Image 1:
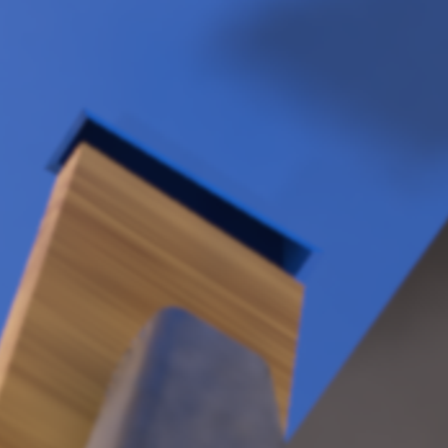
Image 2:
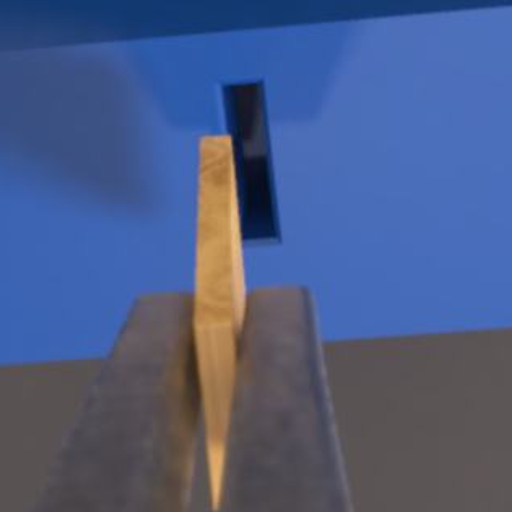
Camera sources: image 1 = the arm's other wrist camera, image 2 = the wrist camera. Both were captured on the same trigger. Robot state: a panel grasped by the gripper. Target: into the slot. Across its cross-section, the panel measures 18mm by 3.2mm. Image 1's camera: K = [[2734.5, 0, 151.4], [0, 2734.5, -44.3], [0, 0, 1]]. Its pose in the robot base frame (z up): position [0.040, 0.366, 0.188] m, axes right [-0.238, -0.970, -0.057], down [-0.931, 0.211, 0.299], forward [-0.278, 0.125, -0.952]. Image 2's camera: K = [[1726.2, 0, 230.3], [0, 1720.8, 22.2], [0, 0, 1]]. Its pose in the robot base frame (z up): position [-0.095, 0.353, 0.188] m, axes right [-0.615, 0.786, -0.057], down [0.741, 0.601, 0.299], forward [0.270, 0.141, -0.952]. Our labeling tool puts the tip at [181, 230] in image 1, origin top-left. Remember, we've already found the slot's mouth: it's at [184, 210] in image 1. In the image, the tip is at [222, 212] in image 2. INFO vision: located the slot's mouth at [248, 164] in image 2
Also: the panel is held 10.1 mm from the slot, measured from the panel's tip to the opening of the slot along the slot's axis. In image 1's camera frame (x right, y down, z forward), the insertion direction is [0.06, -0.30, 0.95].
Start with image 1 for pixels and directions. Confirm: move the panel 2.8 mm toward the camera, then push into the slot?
Not yet. That move goes the wrong way. Swing the panel's back end 3° right and 2° toward the camera, pivoting on its tip. Move the panel 2.8 mm away from the camera. Then slide it straight in.
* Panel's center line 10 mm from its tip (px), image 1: [166, 297]
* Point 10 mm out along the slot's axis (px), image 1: [178, 267]
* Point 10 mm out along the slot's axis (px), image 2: [244, 199]
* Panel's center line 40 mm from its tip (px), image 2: [222, 409]
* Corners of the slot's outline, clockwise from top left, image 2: [220, 87], [258, 83], [276, 240], [239, 243]
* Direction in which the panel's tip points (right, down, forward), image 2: [0.00, -0.32, 0.95]
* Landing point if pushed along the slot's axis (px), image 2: [228, 176]
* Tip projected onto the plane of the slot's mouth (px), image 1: [188, 174]
